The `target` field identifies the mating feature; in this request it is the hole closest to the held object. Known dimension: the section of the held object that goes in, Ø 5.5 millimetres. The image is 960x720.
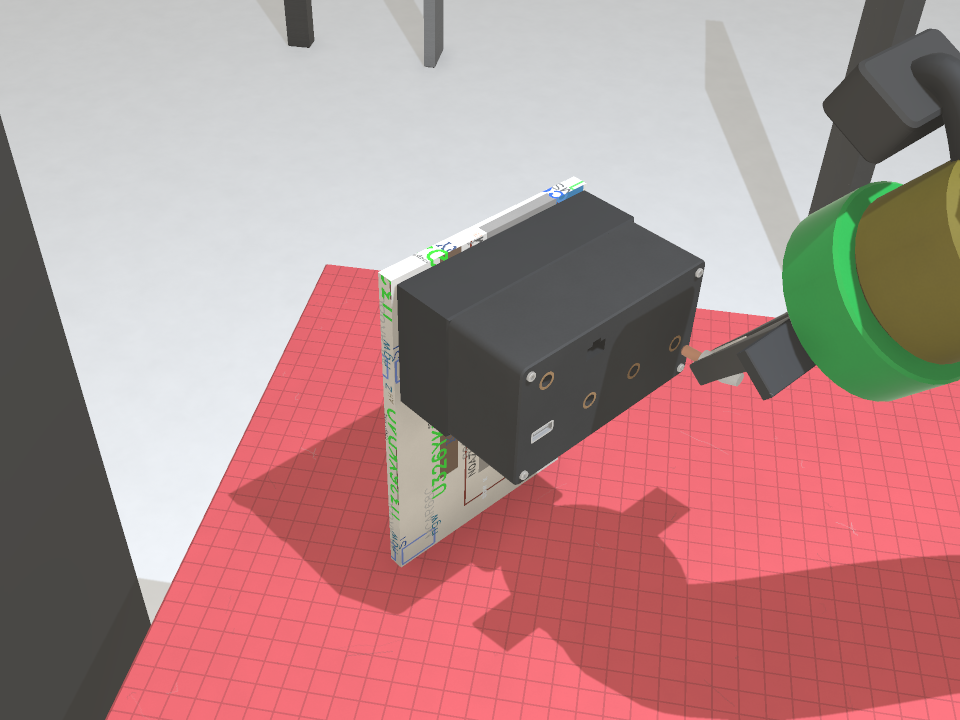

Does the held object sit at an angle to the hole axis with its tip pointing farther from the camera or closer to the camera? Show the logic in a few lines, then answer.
Tip at (683,349)
30 mm back along its center line: (735,377)
If it were straight, that would be at (733,379)
The difference has a component of 1.5 px farther from the camera
At about 0.78 px/mm, that's 1.5 / 0.78 = 1.9 mm
Its tail end leans asin(1.9 / 30) = 4° that way, so its tip points closer to the camera
Answer: closer
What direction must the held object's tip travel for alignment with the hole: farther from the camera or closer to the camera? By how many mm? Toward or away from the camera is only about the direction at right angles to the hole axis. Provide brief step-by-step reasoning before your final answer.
Tip at (683,349), hole at (674,343)
Gap along the axis ≈ 5.3 mm
Pushed straight in, it lands at (674,343)
Its miss has a component of 0.2 px farther from the camera
Scale that way ≈ 0.86 px/mm
Offset = 0.2 / 0.86 = 0.2 mm
Answer: closer, 0.2 mm
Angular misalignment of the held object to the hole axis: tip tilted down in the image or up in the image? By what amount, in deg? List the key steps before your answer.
Tip at (683,349)
30 mm back along its center line: (735,377)
If it were straight, that would be at (733,379)
The difference has a component of 2.8 px up in the image
At about 2.12 px/mm, that's 2.8 / 2.12 = 1.3 mm
Its tail end leans asin(1.3 / 30) = 2° that way, so its tip points down in the image
Answer: down, 2 deg
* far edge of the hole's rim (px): (677,344)
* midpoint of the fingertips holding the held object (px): (706,367)
